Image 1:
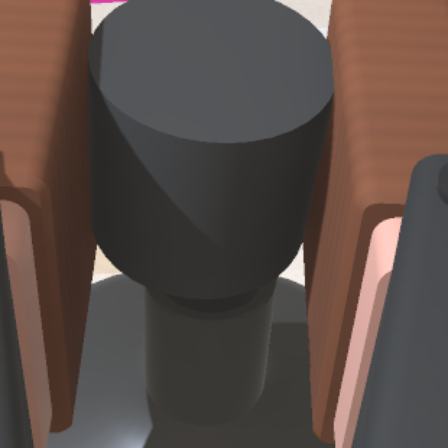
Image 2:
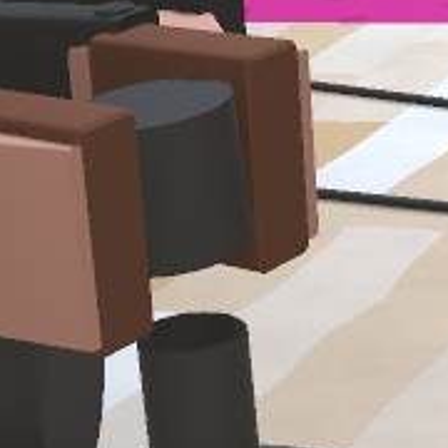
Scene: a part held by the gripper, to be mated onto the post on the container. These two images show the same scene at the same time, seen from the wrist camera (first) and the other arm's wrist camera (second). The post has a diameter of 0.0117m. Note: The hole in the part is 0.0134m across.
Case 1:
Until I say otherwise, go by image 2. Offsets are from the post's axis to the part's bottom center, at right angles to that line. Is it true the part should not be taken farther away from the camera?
Yes

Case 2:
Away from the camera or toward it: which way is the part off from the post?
away

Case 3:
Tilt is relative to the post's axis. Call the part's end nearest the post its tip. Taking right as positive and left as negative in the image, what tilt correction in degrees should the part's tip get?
-3°

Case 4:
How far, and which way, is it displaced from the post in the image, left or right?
0.9 mm left

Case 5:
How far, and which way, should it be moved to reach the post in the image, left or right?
0.9 mm right
